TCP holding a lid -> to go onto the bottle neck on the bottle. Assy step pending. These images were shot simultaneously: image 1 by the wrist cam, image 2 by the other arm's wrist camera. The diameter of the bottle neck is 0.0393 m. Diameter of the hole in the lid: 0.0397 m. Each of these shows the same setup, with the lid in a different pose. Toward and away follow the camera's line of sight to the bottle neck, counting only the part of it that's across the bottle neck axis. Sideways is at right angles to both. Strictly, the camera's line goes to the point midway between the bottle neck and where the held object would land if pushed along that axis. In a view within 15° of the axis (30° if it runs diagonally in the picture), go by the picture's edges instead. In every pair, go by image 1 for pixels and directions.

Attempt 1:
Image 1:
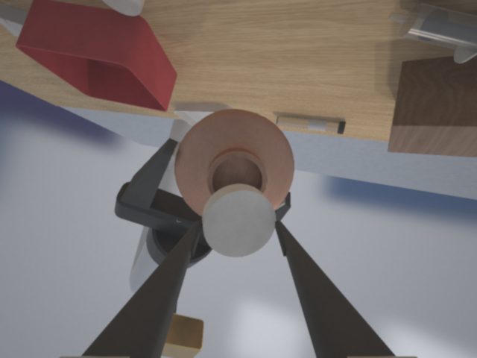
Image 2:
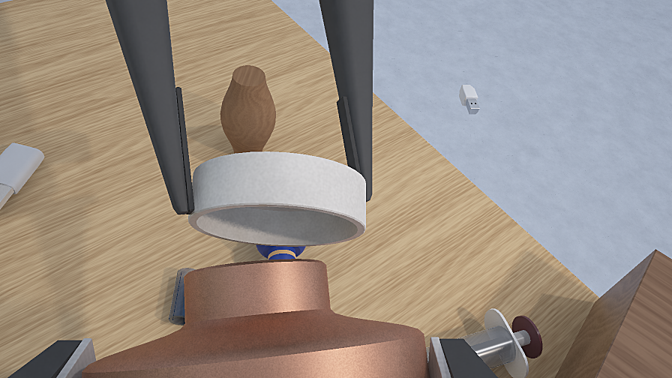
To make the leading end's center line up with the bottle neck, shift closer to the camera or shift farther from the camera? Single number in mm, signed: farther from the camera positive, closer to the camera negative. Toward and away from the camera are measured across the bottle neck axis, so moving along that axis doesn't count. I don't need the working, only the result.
-20.3

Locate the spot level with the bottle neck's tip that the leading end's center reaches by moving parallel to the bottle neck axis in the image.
[236, 211]

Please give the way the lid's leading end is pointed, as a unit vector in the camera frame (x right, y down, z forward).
[-0.21, -0.30, 0.93]

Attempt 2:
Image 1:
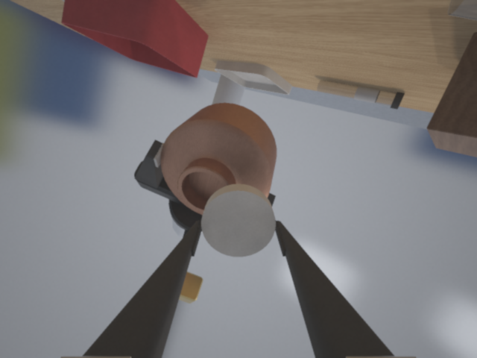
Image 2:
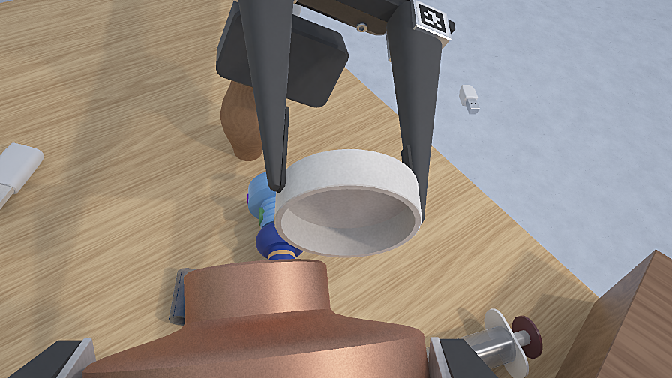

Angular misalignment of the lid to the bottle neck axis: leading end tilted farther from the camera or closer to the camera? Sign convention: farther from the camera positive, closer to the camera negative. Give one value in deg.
19

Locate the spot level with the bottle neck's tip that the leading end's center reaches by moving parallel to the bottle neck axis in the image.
[242, 205]

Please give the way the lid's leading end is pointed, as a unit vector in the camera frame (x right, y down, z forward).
[0.00, -0.31, 0.95]

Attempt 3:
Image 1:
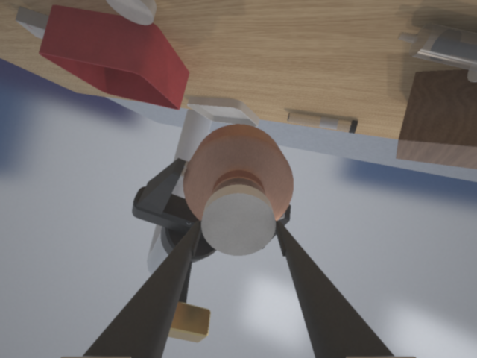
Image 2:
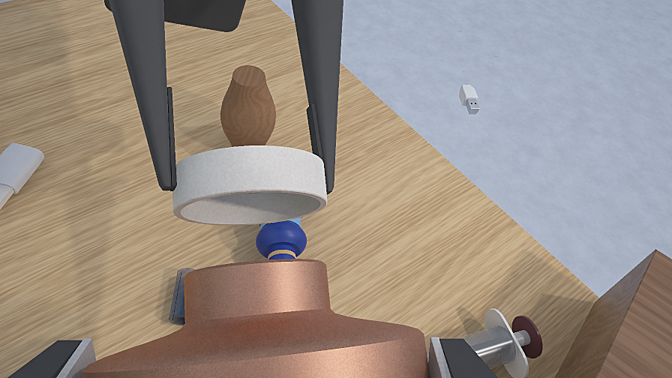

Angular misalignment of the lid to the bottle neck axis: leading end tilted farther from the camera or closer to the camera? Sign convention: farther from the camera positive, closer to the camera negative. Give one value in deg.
0

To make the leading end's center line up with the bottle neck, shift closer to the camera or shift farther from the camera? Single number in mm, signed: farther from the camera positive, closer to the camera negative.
0.1

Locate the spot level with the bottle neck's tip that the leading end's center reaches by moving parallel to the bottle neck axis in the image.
[238, 202]

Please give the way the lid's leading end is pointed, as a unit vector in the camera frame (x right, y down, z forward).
[-0.01, -0.39, 0.92]

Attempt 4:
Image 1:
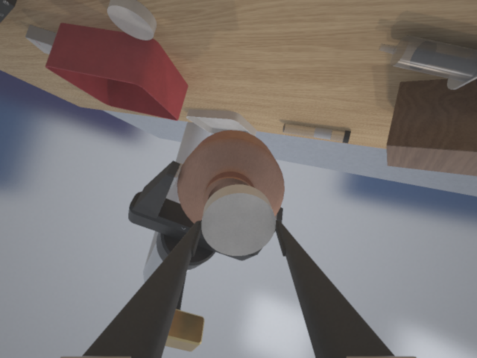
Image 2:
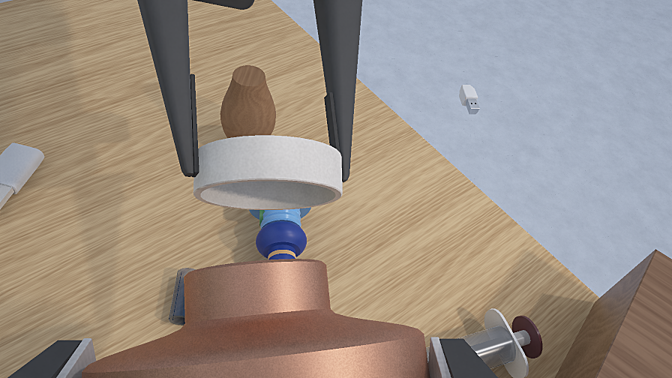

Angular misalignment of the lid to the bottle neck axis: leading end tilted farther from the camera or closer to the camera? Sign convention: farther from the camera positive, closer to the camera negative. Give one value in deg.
-3

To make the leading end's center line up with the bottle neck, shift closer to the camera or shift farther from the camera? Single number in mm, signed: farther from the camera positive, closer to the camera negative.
1.3

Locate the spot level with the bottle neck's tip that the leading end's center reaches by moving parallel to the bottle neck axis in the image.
[237, 201]

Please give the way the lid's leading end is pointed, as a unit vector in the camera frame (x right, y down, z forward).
[-0.05, -0.39, 0.92]

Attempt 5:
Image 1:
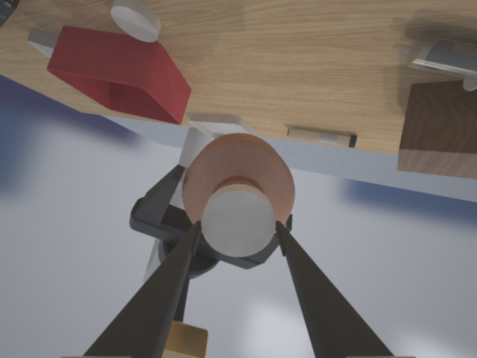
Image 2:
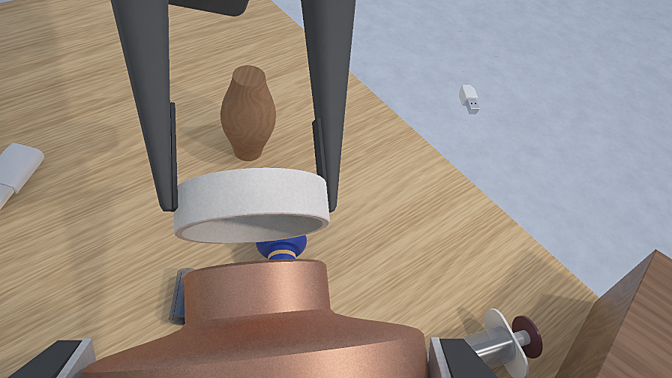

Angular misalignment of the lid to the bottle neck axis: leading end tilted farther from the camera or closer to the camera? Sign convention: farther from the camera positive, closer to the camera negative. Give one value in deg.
0

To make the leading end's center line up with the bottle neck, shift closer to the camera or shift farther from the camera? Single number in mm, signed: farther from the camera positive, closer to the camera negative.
0.0

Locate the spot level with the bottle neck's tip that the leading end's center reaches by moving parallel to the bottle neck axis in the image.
[238, 208]

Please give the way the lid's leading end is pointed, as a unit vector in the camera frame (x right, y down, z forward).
[0.00, -0.31, 0.95]
